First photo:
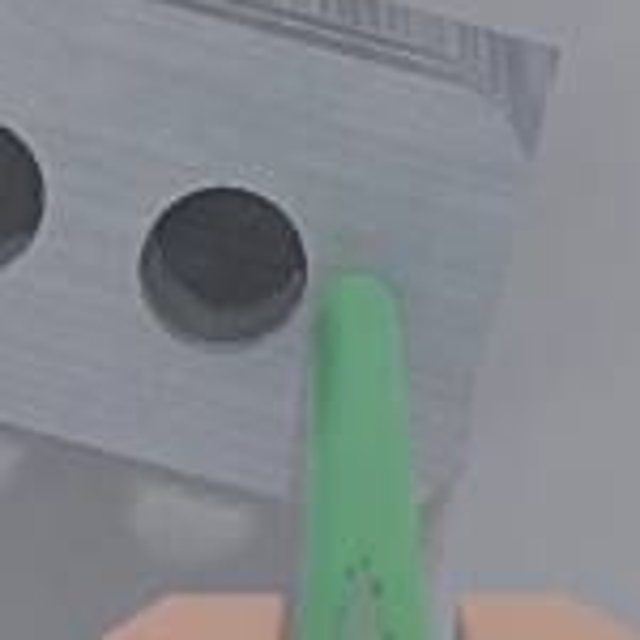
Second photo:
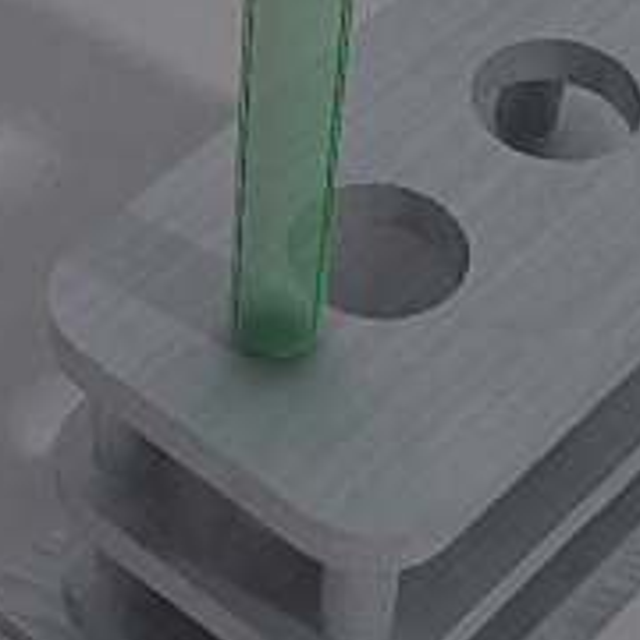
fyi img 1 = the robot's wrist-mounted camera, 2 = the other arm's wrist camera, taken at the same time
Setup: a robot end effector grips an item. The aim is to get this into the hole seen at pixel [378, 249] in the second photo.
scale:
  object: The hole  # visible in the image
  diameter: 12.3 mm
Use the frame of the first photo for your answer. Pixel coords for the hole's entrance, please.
(223, 270)
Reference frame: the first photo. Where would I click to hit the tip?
(354, 314)
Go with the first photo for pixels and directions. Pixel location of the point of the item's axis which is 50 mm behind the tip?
(358, 472)
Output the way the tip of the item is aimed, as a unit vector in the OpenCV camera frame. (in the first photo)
[0.00, 0.00, 1.00]
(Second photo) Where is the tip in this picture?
(275, 321)
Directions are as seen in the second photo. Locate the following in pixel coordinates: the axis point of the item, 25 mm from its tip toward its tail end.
(297, 25)
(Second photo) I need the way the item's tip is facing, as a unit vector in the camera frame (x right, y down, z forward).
[-0.06, 0.55, 0.83]
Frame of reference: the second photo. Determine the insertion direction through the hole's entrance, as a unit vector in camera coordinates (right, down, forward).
[-0.06, 0.55, 0.83]
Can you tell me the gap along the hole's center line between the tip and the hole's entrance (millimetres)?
0.9 mm
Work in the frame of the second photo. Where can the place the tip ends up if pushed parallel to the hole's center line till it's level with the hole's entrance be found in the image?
(275, 330)
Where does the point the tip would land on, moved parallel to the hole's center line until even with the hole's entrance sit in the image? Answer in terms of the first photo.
(354, 311)
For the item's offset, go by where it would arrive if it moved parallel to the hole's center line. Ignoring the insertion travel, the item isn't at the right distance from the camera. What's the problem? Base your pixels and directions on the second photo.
It's too close to the camera.
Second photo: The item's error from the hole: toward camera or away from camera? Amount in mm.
Toward camera, 7.9 mm.
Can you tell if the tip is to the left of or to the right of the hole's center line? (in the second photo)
left
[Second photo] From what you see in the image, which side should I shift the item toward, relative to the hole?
The right
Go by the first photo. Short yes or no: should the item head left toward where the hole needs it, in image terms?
Yes
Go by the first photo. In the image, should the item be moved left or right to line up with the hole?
Left
